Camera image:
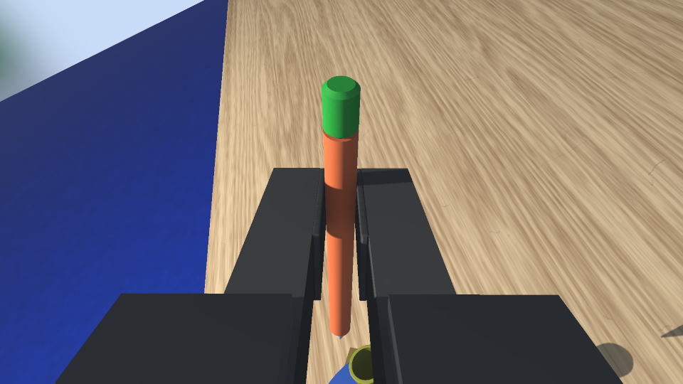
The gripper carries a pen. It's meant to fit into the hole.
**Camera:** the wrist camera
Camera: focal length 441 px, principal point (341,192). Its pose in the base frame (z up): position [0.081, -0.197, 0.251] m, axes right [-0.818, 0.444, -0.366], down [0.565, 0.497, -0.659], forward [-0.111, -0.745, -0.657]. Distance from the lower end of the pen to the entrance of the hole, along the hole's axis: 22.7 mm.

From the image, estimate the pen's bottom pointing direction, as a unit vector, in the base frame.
[0.30, -0.22, -0.93]

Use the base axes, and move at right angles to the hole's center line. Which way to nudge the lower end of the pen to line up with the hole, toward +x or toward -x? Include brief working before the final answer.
Move to the right ≈ 3.0 mm, along [-0.88, 0.48, 0.00]
Move toward the bottom of the picture ≈ 0.8 mm, along [0.48, 0.88, 0.00]
x: 3.0 × -0.88 + 0.8 × 0.48 = -2.3 mm
Answer: -x

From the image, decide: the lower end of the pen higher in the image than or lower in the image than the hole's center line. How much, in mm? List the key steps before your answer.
Bottom at (340,338), hole at (367,363)
Gap along the axis ≈ 22.7 mm
Pushed straight in, it lands at (360,362)
Its miss has a component of 2.0 px toward the top of the picture
Scale that way ≈ 2.38 px/mm
Offset = 2.0 / 2.38 = 0.8 mm
Answer: Higher, 0.8 mm

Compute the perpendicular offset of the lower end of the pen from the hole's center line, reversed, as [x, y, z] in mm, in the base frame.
[-2.2, 2.2, 0.0]

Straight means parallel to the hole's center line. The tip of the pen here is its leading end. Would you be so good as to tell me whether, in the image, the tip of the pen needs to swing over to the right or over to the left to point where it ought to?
It needs to swing 22° over to the right.

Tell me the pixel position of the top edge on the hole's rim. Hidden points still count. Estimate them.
(366,347)

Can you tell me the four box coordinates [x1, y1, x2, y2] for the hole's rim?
[351, 347, 382, 380]

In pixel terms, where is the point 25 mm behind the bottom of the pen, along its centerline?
(340,306)

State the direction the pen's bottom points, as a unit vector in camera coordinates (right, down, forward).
[0.00, 0.67, 0.74]

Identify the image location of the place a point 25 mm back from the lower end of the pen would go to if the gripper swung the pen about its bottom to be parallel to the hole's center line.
(313,306)

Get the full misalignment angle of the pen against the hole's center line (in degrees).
22°
